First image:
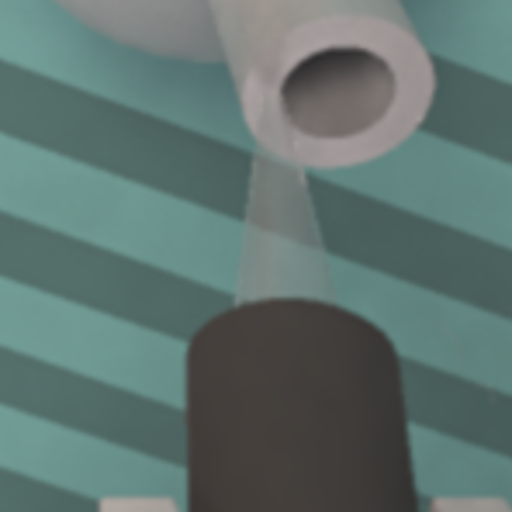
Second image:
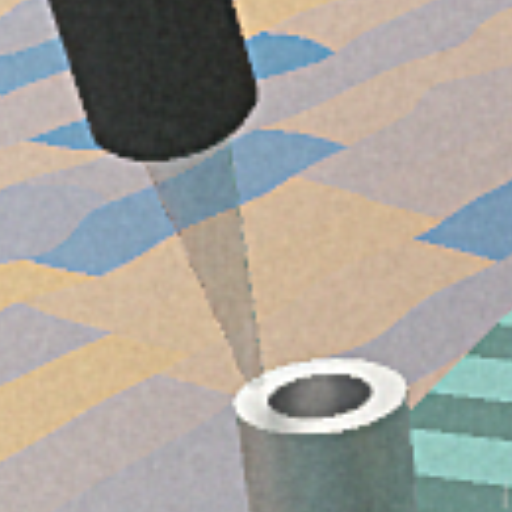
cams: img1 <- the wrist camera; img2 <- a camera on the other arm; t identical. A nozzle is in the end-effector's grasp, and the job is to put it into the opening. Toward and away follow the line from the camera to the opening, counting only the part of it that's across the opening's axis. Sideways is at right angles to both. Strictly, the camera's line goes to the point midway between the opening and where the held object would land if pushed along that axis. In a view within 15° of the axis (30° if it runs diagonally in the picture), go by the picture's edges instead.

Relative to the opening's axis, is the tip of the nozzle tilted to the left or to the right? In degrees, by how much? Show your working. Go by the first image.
Tip at [272, 97]
30 mm back along its center line: [289, 350]
If it were straight, that would be at [345, 308]
The difference has a component of 68.0 px to the left
At about 12.93 px/mm, that's 68.0 / 12.93 = 5.3 mm
Its rear end leans asin(5.3 / 30) = 10° that way, so its tip points to the right
So: right, 10°

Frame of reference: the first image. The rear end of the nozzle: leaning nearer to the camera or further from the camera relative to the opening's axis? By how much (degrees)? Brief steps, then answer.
Tip at [272, 97]
30 mm back along its center line: [289, 350]
If it were straight, that would be at [345, 308]
The difference has a component of 31.9 px further from the camera
At about 9.48 px/mm, that's 31.9 / 9.48 = 3.4 mm
Its rear end leans asin(3.4 / 30) = 7° that way, so its tip points nearer to the camera
So: further, 7°

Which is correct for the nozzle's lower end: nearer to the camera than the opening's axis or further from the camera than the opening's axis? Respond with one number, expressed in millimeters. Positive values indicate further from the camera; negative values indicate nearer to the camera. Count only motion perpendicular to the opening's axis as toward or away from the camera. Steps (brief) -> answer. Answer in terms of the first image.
The first image: tip at [272, 97], opening at [337, 93]
The second image: tip at [256, 382], opening at [320, 395]
Let g be the gap along the axis, d the offset away from the first image's camera, and s the offset to the right in the first image
s ≈ -5.7 mm
In the first image it looks -1.6 mm out along the axis: 0.59 g + 0.81 d + 0.02 s = -1.6
In the second image it looks 2.0 mm out along the axis: 0.91 g - 0.4 d + 0.12 s = 2.0
Solving: g = 1.6 mm, d = -3.0 mm
So: -3.0
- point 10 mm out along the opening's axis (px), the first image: [362, 154]
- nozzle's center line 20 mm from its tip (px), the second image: [205, 214]
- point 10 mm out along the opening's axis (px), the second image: [309, 303]
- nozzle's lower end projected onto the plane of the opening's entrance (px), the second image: [258, 397]
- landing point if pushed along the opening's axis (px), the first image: [268, 88]

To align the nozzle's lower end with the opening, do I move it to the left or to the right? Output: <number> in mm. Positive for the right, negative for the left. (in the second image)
6.3

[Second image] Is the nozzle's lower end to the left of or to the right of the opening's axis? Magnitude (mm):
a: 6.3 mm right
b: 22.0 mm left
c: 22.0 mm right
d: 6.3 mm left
d
